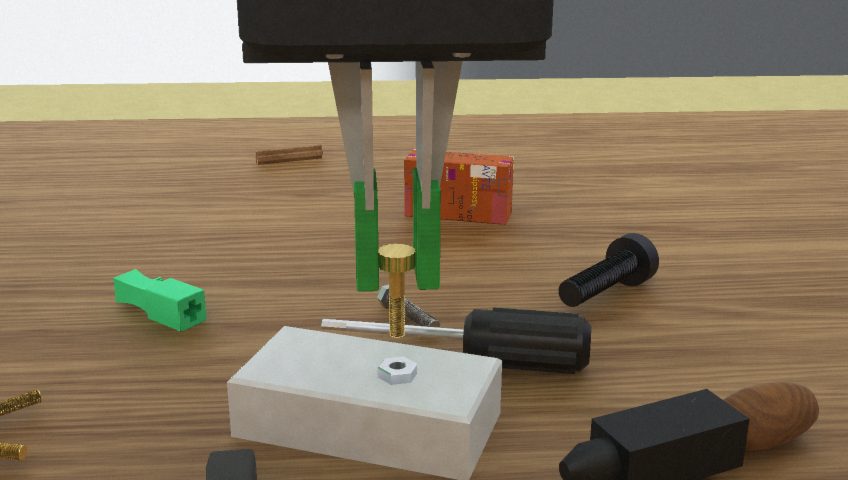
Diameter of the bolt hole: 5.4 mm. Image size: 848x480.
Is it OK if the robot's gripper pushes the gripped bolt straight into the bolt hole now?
Yes. It's lined up and straight, so push it straight in.
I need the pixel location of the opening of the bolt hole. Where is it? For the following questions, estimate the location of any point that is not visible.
(397, 364)
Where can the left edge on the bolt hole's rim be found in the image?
(389, 365)
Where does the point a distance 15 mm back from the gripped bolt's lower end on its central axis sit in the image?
(396, 292)
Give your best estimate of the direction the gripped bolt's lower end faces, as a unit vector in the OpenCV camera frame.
[0.00, 0.93, 0.36]
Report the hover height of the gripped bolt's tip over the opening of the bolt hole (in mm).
11.0
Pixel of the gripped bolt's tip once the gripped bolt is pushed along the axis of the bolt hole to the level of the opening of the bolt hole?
(397, 365)
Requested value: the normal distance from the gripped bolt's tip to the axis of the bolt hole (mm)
0.1
